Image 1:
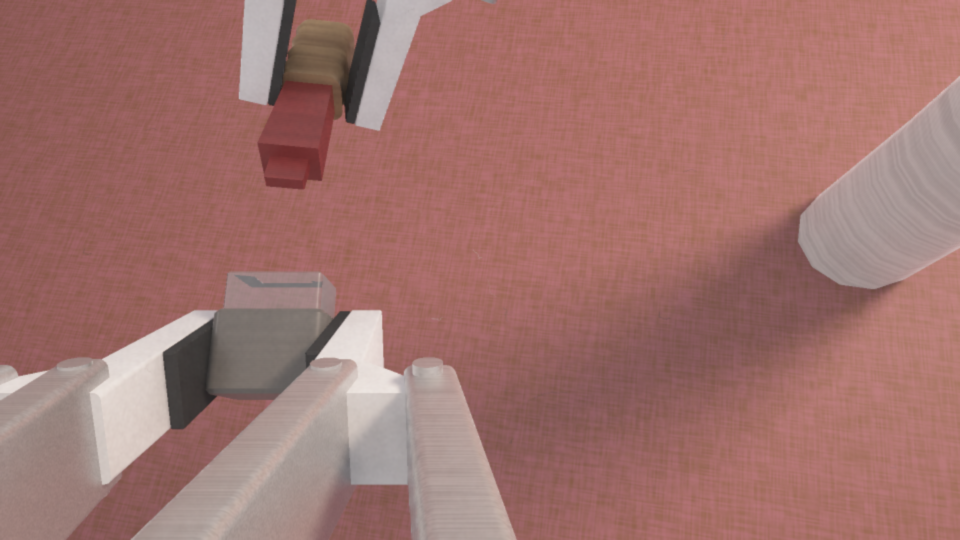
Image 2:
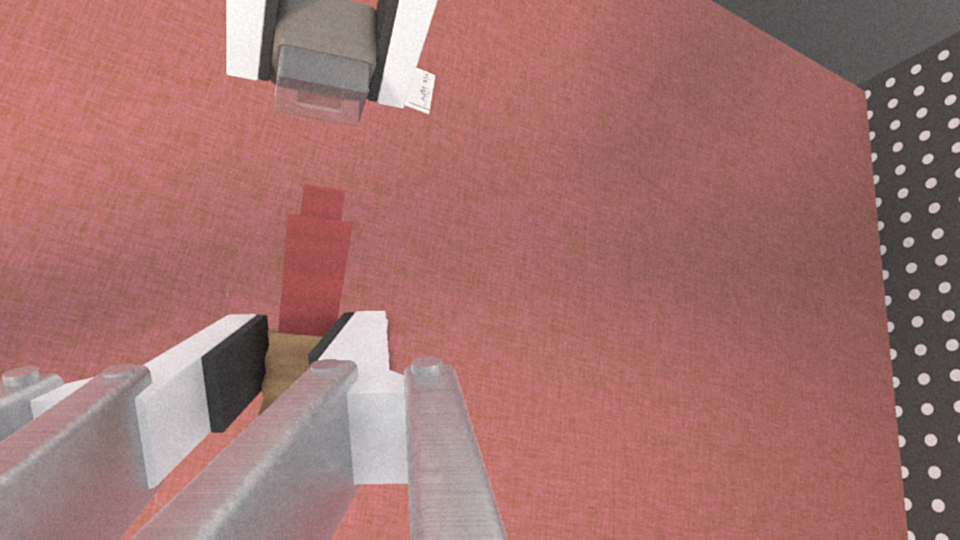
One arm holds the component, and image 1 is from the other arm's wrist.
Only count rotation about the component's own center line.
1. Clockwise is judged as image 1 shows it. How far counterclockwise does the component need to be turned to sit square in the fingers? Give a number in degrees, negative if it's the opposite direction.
-16
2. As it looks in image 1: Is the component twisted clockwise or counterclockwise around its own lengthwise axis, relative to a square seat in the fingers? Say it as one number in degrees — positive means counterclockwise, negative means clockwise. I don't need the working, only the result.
16
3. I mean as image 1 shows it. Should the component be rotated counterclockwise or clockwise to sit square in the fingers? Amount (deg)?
clockwise, 16°
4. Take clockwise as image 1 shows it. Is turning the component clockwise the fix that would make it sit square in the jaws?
yes
